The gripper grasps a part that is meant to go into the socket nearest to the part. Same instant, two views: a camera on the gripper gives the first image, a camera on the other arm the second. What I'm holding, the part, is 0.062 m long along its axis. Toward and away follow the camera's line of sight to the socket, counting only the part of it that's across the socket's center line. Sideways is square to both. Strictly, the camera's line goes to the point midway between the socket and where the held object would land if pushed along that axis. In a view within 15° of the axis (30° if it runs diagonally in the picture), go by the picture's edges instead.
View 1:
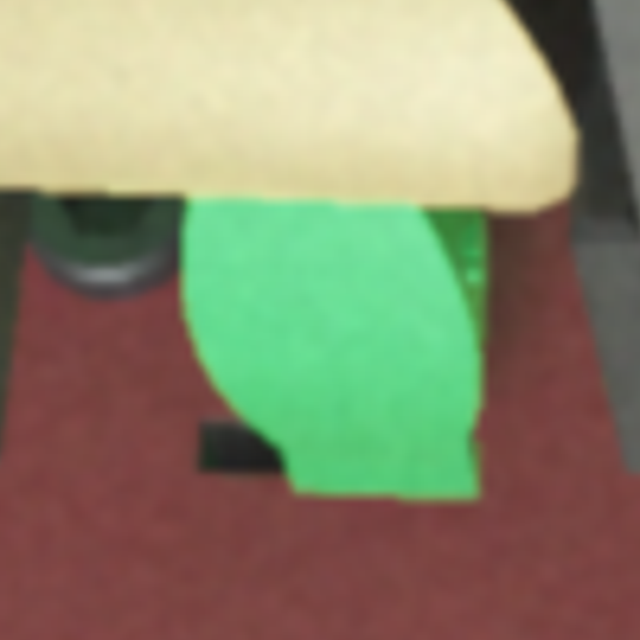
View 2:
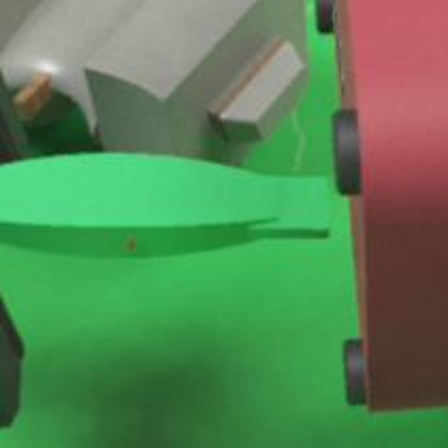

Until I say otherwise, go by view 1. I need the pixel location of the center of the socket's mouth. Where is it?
(297, 448)
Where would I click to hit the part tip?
(387, 476)
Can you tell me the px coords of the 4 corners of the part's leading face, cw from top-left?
(298, 454), (479, 461), (476, 498), (296, 491)
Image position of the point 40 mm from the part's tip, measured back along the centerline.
(285, 52)
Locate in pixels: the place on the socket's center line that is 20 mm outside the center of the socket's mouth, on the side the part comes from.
(220, 226)
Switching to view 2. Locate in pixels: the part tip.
(329, 207)
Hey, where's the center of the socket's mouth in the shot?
(357, 250)
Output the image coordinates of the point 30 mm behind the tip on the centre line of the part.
(24, 205)
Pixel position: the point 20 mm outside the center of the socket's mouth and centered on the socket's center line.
(156, 264)
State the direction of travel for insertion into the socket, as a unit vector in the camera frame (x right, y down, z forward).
[1.00, -0.07, 0.00]
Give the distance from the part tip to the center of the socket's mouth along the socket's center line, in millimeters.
2.5 mm
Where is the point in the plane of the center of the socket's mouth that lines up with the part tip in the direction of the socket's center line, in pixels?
(354, 206)
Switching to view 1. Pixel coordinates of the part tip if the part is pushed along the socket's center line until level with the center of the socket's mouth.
(395, 501)
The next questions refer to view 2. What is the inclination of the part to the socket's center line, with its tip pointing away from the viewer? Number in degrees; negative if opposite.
1
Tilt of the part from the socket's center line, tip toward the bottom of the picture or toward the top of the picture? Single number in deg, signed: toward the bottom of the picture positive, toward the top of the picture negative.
4
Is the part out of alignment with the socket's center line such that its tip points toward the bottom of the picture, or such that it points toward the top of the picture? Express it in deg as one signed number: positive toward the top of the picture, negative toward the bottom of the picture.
-4
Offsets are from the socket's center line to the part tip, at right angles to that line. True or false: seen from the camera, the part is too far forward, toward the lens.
False
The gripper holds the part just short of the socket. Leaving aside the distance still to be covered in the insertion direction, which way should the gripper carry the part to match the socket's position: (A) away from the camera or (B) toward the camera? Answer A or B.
B
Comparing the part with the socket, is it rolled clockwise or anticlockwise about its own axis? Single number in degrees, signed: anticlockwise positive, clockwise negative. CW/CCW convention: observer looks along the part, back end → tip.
0
